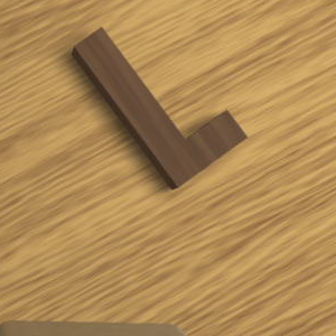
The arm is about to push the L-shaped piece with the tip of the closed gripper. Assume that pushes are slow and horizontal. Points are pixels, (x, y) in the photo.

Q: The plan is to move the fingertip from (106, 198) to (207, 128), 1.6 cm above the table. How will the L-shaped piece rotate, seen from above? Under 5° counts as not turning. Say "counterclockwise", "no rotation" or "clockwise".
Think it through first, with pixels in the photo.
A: In the photo, it goes mostly right.
The center of mass is at (154, 116).
The push's line passes below the center of mass.
Pushing right, below the center of mass, turns it counterclockwise.
Answer: counterclockwise
